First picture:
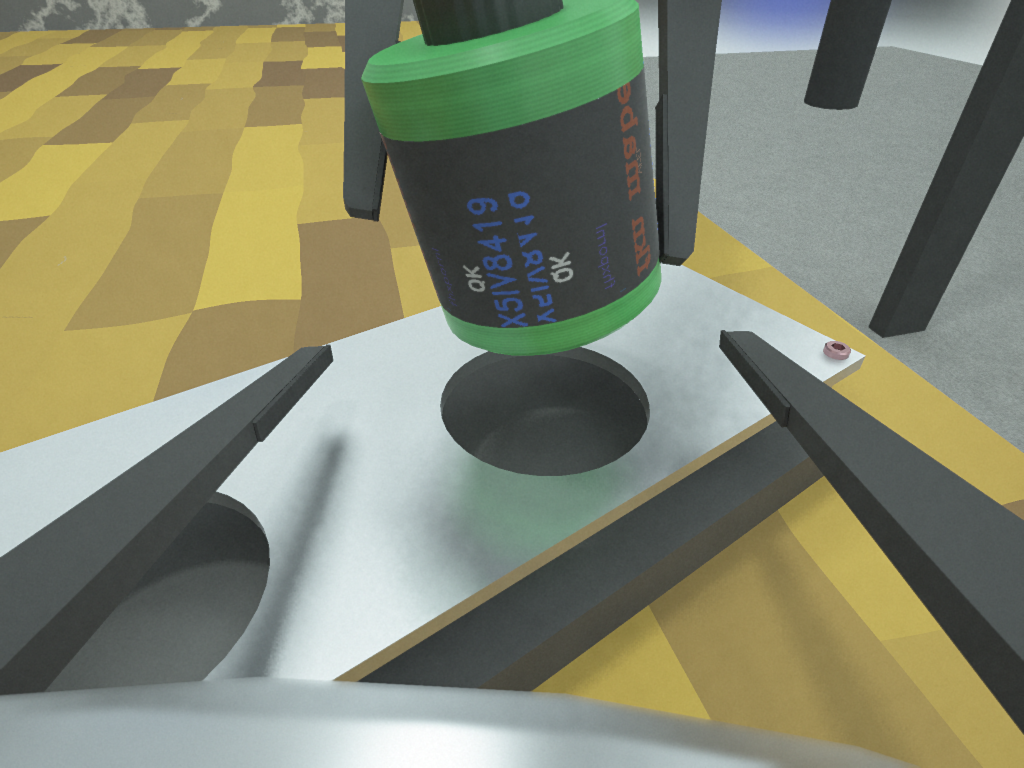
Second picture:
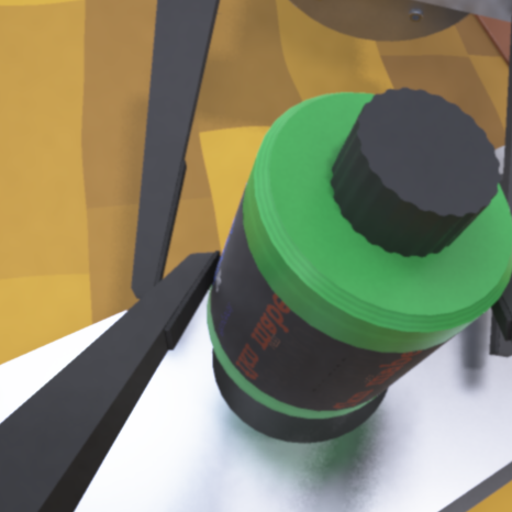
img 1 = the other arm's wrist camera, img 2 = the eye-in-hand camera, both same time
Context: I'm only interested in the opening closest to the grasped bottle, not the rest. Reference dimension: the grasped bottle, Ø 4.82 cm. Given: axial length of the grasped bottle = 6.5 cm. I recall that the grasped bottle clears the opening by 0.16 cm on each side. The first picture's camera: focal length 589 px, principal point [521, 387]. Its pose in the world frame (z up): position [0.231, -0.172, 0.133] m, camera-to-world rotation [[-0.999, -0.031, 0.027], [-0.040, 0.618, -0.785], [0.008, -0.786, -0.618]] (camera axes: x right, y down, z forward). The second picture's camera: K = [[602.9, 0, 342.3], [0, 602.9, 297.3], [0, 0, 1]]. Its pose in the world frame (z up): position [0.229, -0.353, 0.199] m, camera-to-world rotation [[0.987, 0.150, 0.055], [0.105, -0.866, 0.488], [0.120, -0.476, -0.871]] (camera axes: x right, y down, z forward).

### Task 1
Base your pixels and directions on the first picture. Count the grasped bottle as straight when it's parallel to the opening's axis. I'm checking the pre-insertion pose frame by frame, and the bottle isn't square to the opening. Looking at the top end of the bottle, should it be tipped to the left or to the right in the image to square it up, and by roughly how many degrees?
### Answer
To the right, about 13.0°
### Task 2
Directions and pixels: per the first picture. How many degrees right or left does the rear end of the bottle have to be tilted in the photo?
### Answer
13.0° right.
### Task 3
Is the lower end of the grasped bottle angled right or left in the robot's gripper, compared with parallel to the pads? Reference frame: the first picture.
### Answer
right
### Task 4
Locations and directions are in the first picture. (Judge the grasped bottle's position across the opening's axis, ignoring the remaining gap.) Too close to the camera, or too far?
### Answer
Too far.
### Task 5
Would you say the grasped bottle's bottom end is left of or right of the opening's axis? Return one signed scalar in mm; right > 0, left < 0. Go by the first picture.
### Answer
+1
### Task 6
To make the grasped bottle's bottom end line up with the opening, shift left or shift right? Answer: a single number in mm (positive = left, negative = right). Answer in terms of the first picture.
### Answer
+1
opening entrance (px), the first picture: [544, 399]
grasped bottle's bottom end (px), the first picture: [552, 296]
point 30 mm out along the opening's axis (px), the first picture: [549, 292]
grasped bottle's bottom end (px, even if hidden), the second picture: [306, 322]
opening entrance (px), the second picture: [304, 353]
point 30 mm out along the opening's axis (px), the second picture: [312, 303]
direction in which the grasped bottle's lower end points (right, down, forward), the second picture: [-0.34, 0.44, 0.83]
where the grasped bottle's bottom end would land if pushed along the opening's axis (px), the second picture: [299, 364]
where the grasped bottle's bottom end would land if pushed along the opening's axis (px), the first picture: [547, 390]
